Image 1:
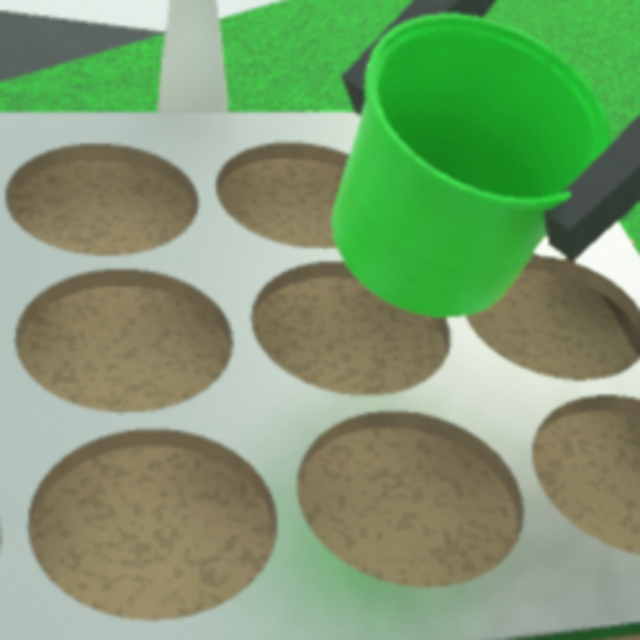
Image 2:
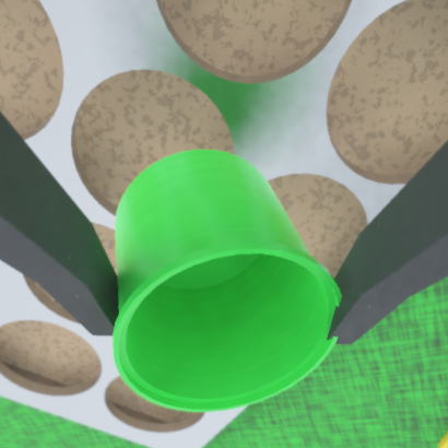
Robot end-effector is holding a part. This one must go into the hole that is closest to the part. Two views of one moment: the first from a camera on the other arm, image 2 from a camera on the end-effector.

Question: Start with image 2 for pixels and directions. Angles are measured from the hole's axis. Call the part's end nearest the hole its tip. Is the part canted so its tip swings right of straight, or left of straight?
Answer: Left
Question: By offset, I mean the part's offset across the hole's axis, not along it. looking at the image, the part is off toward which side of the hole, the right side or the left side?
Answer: the right side
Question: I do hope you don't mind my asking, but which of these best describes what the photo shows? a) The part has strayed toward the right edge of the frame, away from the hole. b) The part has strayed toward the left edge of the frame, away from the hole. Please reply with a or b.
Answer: a
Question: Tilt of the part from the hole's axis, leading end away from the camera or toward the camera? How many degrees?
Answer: 0°
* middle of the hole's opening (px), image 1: (352, 324)
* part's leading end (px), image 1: (425, 239)
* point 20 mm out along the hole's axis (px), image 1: (365, 257)
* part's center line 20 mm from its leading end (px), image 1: (457, 174)
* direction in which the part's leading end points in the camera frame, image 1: [-0.28, 0.53, 0.80]
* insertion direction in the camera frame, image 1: [-0.16, 0.70, 0.69]
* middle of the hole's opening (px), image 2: (153, 159)
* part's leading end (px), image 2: (197, 227)
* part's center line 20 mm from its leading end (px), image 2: (213, 281)
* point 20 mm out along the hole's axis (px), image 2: (145, 195)
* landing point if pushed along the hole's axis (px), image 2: (204, 160)
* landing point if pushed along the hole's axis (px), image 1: (397, 359)
